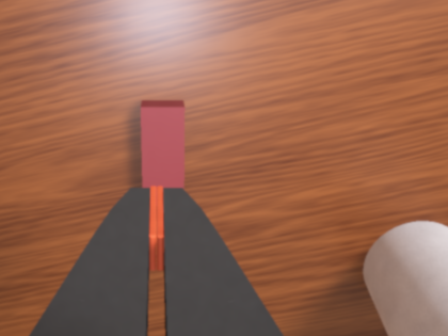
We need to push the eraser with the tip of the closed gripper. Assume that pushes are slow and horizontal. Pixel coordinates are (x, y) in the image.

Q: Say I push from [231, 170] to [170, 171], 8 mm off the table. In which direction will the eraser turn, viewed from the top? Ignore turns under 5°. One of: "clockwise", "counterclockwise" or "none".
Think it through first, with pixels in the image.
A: In the image, it goes mostly left.
The center of mass is at [162, 153].
The push's line passes below the center of mass.
Pushing left, below the center of mass, turns it clockwise.
Answer: clockwise
